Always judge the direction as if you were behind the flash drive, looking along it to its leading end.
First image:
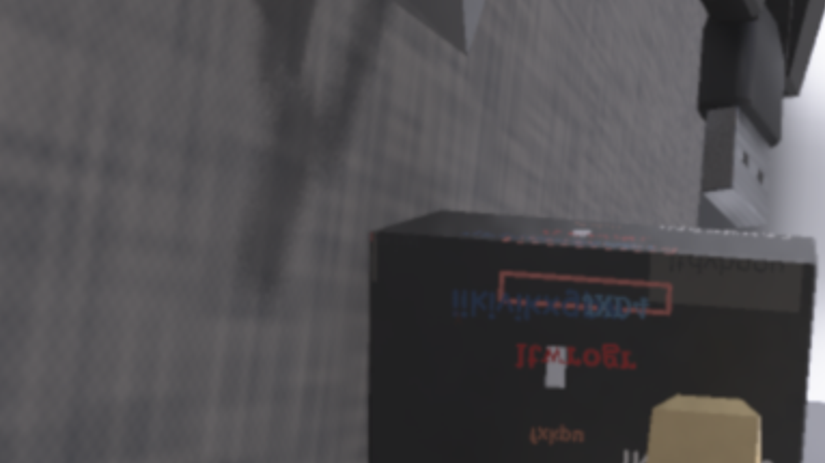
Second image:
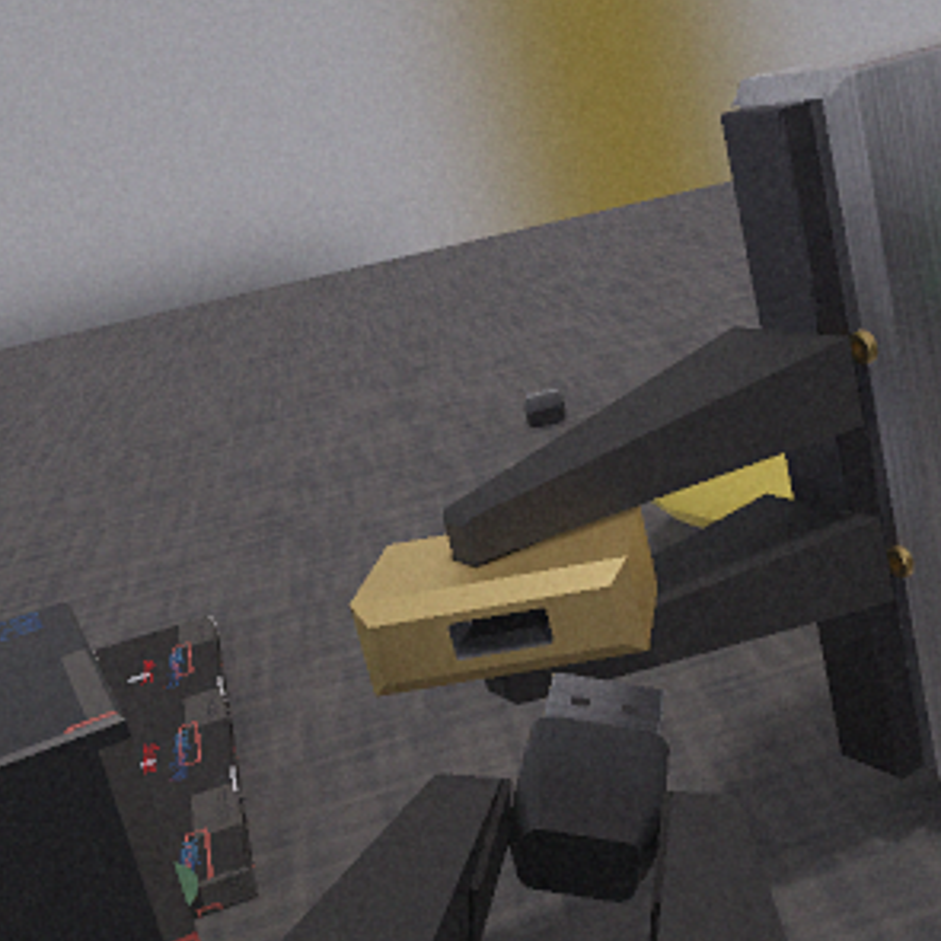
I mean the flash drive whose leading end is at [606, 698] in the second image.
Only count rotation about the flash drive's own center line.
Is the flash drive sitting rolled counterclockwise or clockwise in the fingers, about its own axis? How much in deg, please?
6° clockwise
